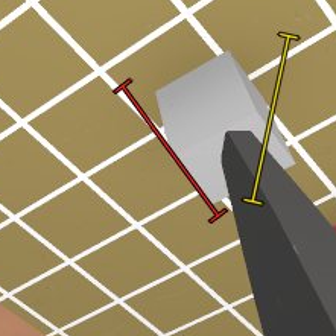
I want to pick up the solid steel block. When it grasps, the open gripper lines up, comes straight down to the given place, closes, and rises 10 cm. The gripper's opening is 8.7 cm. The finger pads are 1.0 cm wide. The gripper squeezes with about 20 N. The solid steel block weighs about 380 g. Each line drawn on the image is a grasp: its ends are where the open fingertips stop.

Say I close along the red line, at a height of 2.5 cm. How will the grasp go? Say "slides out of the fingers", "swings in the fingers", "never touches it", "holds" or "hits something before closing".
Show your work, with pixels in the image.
Open fingertips: (122, 86) and (218, 215)
Way in: clear.
The fingers overlap it by 1.7 cm from their tips.
Width at the pads: 3.1 cm
Once gripped, the pads press on it head-on.
Weight: about 380 g
Center of mass: (220, 125), 2.0 cm horizontally from the middle of where it's gripped
The pads can hold that.
Answer: holds
